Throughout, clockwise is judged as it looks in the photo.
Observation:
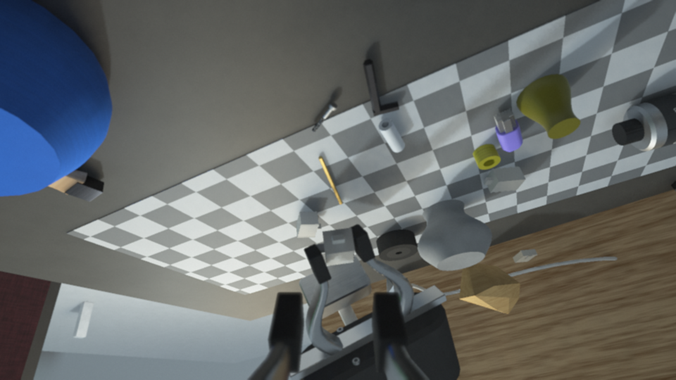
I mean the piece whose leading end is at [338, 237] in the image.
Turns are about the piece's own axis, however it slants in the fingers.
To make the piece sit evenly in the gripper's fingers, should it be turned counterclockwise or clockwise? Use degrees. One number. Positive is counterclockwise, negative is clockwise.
18.2
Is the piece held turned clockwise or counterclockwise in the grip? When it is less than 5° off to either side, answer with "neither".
Clockwise
